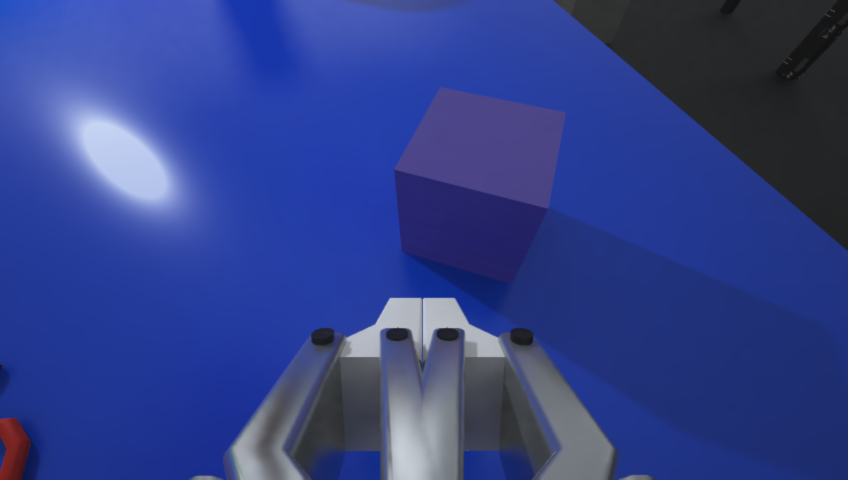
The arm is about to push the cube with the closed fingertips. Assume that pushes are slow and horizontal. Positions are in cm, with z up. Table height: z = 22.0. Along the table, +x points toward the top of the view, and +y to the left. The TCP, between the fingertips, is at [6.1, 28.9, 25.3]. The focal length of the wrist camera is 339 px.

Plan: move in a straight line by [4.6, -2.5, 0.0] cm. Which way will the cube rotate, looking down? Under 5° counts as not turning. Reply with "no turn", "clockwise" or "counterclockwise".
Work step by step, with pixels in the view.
The push goes from [422, 333] to [491, 210].
In the view, it goes mostly up.
The center of mass is at [476, 187]. Projected to the push's height, it's at [479, 173].
The push's line passes right of the center of mass.
Pushing up, right of the center of mass, turns it counterclockwise.
Answer: counterclockwise
